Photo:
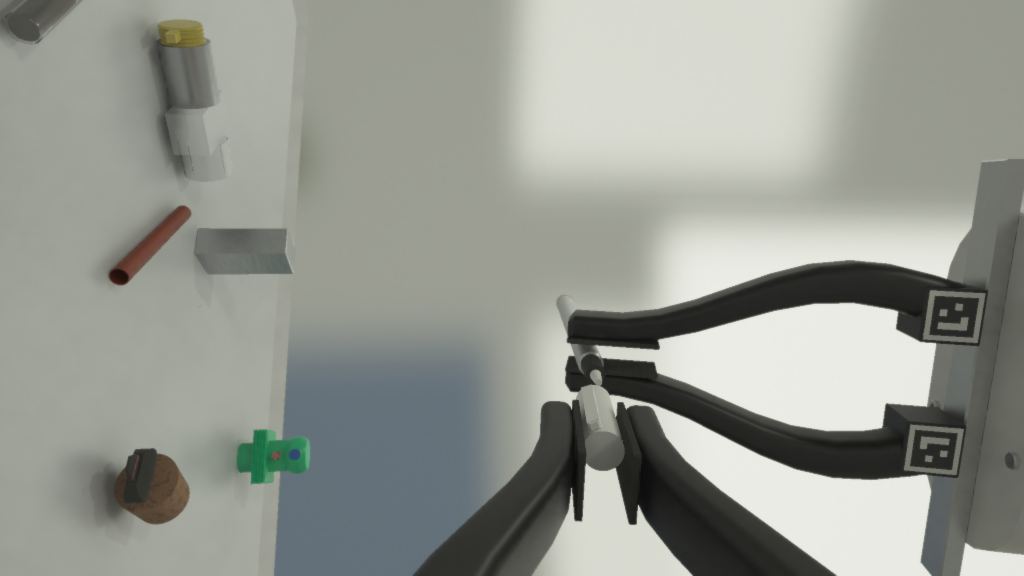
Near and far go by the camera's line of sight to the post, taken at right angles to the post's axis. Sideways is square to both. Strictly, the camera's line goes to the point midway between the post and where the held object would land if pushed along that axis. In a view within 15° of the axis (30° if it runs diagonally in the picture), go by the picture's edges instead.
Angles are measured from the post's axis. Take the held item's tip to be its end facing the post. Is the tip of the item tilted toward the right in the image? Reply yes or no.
yes
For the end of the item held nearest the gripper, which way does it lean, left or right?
left
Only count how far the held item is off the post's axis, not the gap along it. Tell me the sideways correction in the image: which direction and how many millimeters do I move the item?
Right, 3.4 mm
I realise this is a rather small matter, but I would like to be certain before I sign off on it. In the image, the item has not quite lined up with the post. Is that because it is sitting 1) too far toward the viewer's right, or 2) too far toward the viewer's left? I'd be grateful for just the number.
2
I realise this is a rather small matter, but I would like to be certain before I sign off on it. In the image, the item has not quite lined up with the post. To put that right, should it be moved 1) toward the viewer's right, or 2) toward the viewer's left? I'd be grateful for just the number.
1
